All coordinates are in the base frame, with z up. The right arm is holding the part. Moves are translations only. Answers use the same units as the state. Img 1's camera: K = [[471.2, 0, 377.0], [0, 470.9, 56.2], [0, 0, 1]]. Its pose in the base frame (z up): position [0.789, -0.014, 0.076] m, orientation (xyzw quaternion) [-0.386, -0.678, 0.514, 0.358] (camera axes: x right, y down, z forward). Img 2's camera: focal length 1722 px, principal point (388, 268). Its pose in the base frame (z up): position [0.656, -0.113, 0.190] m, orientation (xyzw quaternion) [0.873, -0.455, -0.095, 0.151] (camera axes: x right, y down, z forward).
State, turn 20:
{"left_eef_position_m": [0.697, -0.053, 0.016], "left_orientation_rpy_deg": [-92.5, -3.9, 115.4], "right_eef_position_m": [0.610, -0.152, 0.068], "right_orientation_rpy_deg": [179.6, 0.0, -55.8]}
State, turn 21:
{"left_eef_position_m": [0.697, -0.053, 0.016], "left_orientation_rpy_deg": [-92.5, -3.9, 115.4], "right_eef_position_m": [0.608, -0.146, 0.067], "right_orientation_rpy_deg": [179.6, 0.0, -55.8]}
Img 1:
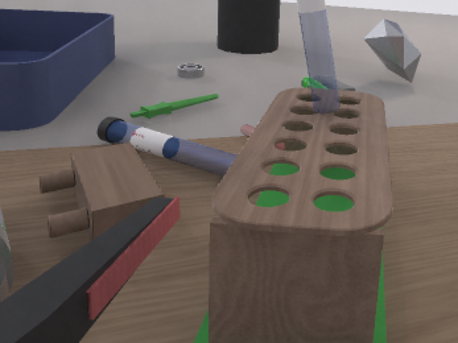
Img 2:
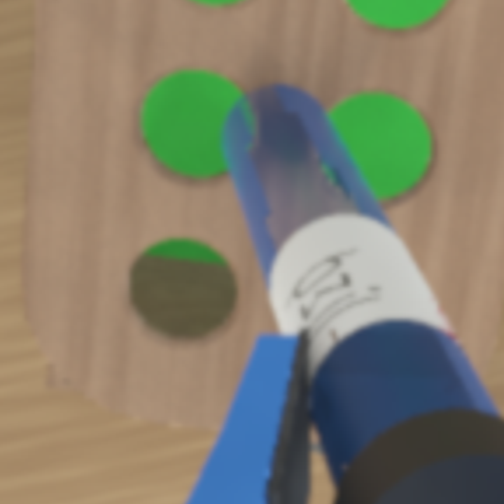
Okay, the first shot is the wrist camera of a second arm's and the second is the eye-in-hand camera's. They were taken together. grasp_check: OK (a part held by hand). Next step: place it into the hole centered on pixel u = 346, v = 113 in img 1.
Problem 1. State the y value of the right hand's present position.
-0.146

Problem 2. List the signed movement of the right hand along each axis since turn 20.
[-0.002, 0.006, -0.001]

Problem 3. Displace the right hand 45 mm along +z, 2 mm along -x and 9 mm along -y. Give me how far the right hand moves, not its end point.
[-0.002, -0.009, 0.045]
